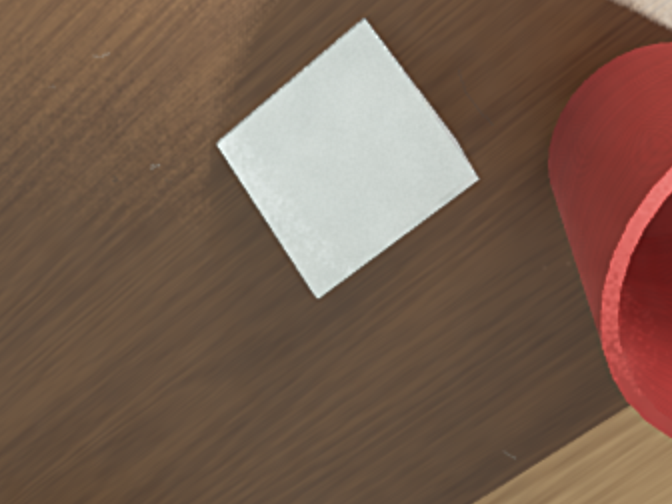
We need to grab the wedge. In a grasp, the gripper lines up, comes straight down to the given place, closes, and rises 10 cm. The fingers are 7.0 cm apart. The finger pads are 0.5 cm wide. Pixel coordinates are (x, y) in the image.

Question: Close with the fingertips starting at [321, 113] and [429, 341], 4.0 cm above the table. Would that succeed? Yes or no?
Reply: No
